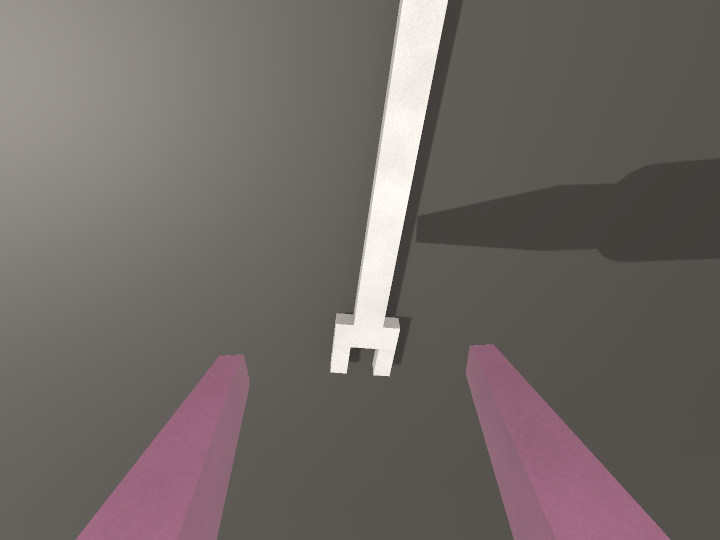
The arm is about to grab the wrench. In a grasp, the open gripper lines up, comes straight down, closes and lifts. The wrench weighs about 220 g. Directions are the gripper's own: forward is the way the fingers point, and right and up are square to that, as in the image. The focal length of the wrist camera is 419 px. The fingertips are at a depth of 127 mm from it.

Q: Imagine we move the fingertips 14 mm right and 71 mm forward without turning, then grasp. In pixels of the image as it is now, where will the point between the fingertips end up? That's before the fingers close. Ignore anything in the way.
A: (385, 247)

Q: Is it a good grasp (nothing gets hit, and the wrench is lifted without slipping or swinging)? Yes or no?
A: No
